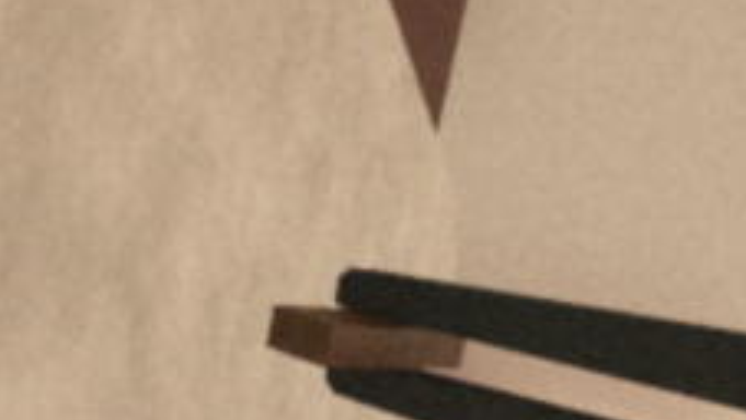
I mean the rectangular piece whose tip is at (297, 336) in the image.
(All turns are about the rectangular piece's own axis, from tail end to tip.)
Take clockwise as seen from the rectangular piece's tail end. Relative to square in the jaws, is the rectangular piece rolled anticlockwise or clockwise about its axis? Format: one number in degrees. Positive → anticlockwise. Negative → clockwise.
5
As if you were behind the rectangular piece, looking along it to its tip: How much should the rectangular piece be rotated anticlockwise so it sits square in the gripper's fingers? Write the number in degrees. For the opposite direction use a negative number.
-5
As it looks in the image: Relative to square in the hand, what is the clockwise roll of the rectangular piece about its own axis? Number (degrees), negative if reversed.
5
